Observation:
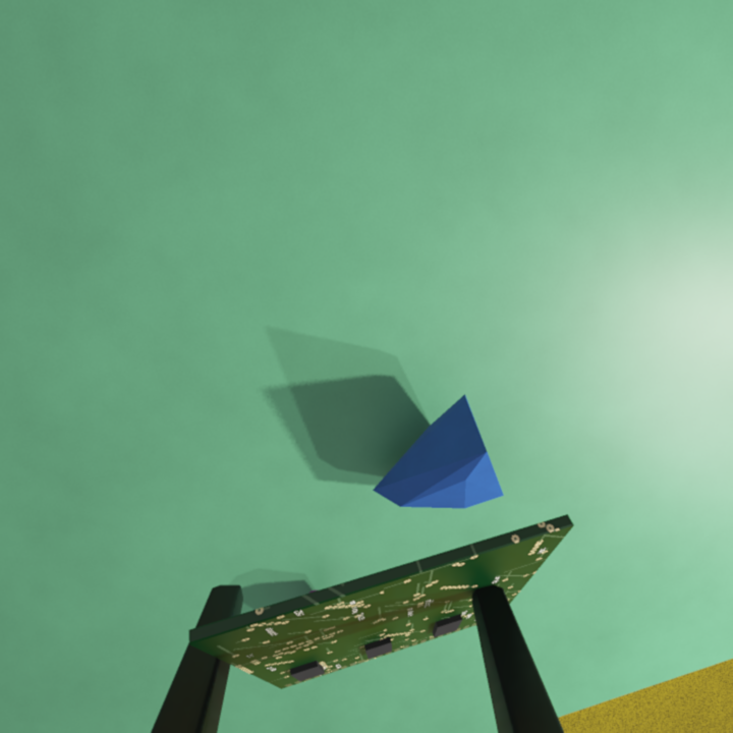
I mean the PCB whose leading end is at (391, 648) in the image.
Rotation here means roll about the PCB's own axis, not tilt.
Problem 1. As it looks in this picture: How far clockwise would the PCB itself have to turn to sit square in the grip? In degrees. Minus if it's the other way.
15
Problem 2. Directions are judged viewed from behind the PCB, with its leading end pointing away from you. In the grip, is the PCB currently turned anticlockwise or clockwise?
Anticlockwise
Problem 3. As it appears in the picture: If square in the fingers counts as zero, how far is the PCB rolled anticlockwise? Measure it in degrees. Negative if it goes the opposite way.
15
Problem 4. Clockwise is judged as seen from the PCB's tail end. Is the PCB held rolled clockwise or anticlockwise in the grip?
Anticlockwise
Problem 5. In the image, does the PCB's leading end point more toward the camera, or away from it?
Away
